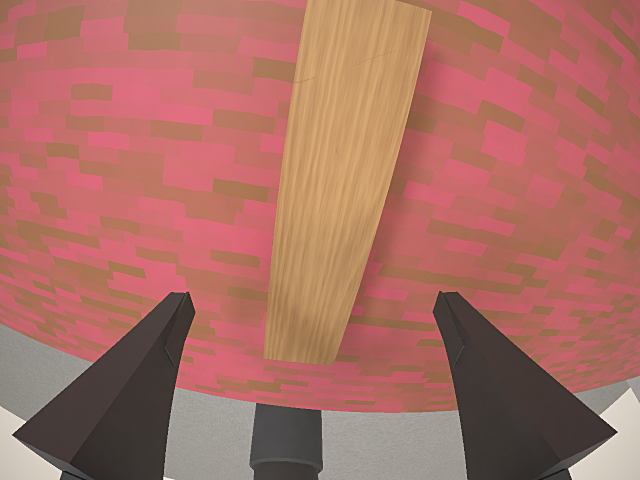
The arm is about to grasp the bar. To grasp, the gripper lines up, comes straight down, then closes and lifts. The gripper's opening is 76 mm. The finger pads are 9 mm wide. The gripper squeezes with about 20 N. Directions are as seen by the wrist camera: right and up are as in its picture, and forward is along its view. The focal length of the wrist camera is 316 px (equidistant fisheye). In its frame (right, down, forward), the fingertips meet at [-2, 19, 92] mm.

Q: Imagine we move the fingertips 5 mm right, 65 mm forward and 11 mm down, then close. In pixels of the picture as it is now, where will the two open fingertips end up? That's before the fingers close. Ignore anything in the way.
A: [252, 298] and [399, 297]

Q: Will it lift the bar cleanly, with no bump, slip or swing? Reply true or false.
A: true

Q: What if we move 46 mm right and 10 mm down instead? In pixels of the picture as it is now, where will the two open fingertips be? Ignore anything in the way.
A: [341, 338] and [544, 320]

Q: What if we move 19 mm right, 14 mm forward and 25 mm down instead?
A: [262, 364] and [463, 355]

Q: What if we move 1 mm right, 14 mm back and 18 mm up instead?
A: [173, 243] and [456, 243]

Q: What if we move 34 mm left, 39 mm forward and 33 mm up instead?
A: [157, 209] and [324, 206]
